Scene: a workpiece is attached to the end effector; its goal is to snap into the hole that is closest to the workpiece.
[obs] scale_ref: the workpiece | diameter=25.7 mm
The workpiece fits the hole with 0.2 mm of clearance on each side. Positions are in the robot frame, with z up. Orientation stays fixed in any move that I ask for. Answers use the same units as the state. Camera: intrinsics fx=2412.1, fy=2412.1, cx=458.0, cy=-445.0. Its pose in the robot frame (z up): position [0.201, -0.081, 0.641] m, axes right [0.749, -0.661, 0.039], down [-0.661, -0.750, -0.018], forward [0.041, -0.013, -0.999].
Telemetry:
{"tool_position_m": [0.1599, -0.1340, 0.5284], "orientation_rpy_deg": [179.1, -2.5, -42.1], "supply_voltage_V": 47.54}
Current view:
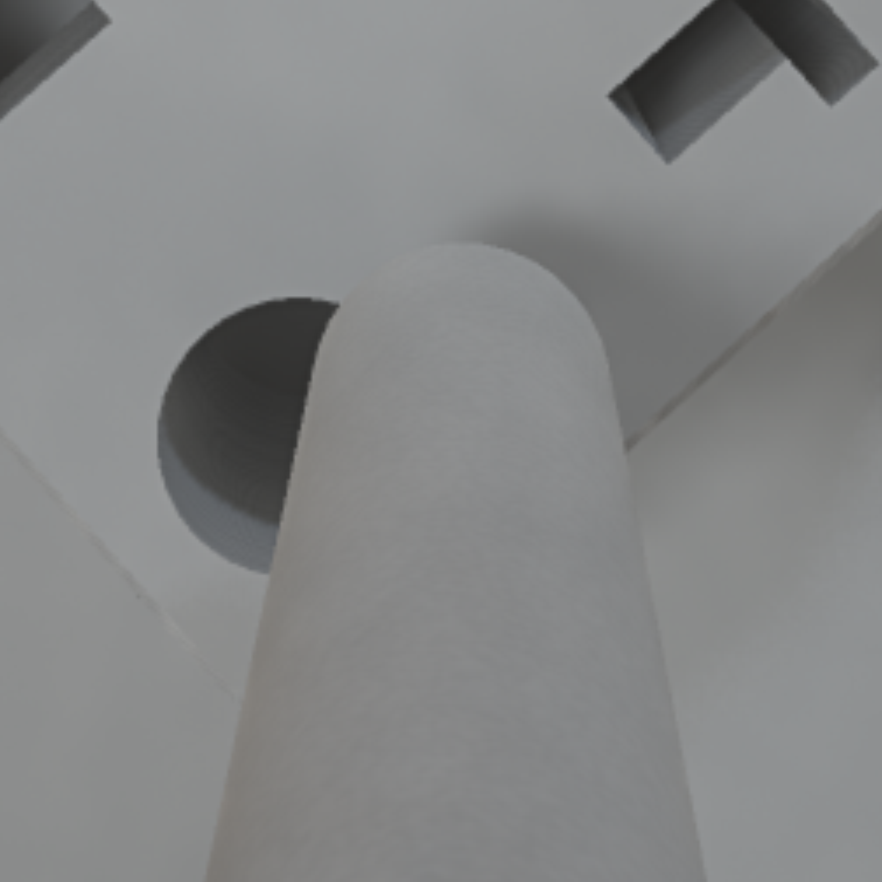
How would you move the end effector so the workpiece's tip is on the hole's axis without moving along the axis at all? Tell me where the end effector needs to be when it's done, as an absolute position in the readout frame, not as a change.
[0.1421, -0.1321, 0.5284]
